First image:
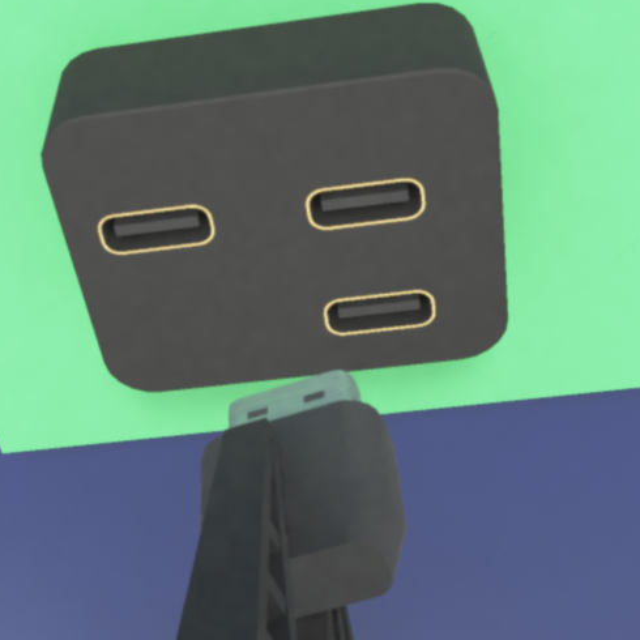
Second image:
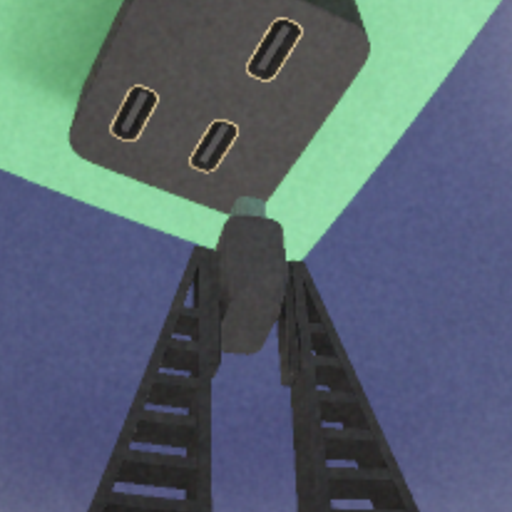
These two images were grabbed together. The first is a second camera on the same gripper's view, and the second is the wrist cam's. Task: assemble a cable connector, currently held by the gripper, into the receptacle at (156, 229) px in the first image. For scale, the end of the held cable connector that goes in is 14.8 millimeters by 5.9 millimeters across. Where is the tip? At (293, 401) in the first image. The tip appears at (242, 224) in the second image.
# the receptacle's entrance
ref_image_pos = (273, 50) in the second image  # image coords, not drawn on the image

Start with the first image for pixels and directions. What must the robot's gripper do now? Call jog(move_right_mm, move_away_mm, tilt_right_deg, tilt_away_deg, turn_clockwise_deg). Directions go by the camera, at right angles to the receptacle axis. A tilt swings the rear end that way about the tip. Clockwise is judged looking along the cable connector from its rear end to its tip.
jog(-17.8, 4.8, -1, 2, 13)
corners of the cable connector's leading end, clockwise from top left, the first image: (222, 401), (347, 364), (365, 400), (242, 436)
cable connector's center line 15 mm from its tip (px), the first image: (301, 509)
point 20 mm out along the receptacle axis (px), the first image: (145, 330)
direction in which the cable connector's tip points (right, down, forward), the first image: [0.00, -0.53, 0.85]
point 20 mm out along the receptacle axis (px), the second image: (279, 103)
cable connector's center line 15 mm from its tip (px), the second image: (244, 286)
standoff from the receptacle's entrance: 35.5 mm
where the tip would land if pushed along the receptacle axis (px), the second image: (239, 114)
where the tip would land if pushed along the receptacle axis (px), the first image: (285, 206)

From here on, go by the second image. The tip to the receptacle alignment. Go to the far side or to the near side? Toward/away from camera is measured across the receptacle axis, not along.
near side

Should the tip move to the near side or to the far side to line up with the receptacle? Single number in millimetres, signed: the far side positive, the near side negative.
-16.4
